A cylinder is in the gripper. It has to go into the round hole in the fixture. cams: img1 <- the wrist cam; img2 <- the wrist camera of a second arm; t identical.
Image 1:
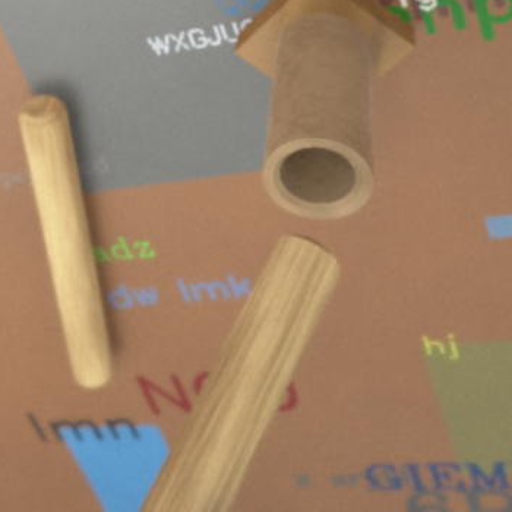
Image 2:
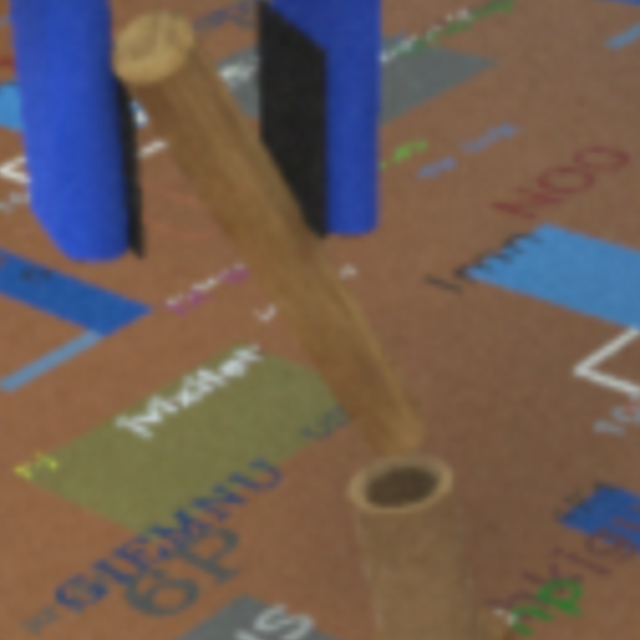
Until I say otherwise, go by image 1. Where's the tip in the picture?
[312, 250]
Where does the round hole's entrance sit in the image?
[317, 179]
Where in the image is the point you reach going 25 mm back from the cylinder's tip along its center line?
[208, 461]
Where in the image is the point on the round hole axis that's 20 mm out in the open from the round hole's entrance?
[310, 319]
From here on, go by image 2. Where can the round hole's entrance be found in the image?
[400, 483]
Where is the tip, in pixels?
[398, 434]
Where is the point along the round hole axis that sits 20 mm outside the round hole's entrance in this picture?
[369, 331]
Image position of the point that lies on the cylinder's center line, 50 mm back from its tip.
[213, 143]
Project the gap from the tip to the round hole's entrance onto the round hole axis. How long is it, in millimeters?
8.2 mm
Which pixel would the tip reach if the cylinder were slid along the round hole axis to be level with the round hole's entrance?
[410, 494]
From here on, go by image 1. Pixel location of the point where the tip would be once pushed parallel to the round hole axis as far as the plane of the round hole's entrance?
[314, 197]
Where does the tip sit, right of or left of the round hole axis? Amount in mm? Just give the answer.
Left, 0.2 mm
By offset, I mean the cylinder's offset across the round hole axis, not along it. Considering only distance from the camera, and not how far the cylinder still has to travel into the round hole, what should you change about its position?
Move it closer to the camera
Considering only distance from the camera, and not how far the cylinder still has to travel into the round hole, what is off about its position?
It is too far from the camera
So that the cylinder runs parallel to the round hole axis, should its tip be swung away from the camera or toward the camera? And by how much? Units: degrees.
Away, 17.9°
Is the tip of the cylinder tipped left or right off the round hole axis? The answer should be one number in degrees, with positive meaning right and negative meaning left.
+21.1
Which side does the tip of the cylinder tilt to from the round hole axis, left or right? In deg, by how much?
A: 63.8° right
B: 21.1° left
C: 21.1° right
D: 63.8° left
C
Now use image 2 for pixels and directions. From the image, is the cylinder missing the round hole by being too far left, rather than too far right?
No
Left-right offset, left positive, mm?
-0.9 mm
